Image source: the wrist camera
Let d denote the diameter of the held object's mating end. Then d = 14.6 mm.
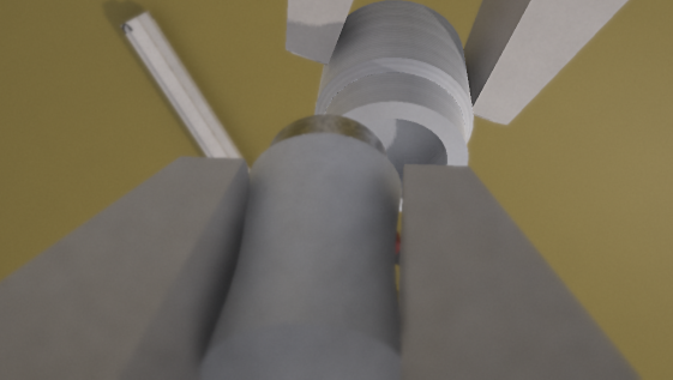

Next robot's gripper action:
Tilt the held object's rear end 2° to the left, pivoting on its tip. Shift the held object 0.0084 m to the right and 0.0061 m further from the camera. Then slide it straight in.
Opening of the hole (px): [392, 160]
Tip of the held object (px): [328, 158]
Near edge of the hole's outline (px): [398, 118]
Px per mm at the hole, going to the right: 7.2
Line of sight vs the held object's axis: 43°
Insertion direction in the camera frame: [0.03, -0.59, 0.80]
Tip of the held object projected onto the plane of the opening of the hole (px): [333, 122]
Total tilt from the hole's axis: 2°
